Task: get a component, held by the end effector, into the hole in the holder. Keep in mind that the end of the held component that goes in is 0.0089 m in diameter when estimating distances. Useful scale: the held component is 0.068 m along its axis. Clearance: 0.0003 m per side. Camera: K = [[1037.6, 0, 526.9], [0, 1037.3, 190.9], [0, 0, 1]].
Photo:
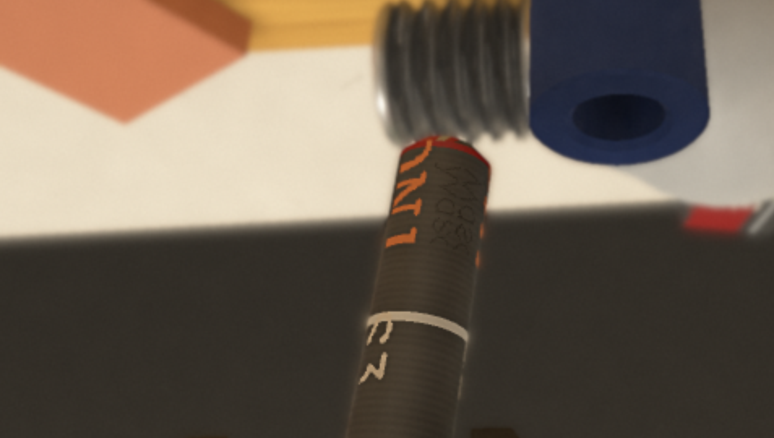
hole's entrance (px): (618, 123)
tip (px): (447, 151)
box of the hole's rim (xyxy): [572, 98, 665, 147]
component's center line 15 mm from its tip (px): (423, 298)
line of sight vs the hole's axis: 58°
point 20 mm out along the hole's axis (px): (625, 306)
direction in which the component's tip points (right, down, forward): [0.11, -0.88, 0.47]
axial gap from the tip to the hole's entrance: 6.7 mm
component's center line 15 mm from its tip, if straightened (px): (439, 299)
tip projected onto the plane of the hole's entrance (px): (451, 92)

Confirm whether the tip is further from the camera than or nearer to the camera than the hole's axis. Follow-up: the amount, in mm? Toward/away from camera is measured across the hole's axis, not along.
5.5 mm nearer

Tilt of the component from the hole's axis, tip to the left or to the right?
right

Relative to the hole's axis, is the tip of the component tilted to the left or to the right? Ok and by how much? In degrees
6° right
